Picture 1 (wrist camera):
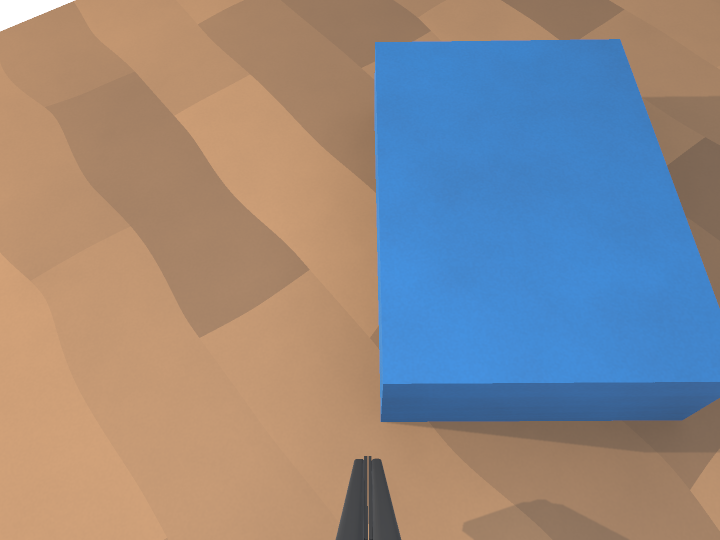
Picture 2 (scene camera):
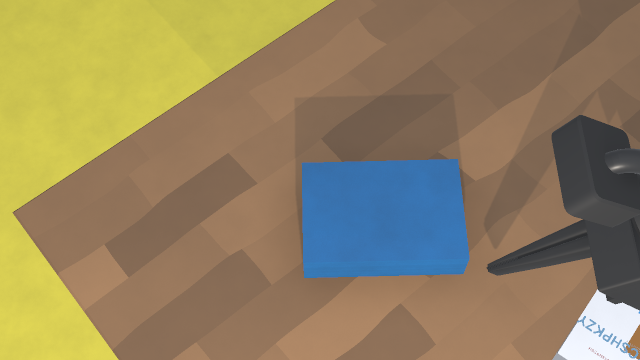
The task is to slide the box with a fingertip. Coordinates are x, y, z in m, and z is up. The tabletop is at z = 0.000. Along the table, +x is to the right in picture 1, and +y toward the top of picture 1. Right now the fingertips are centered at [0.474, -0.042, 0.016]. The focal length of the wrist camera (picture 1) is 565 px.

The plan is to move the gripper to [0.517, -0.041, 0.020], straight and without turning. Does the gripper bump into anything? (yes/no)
no

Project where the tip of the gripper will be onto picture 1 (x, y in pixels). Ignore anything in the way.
[553, 468]

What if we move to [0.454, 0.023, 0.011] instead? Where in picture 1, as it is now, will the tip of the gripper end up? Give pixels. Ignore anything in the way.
[297, 257]

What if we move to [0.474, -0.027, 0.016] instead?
[367, 417]
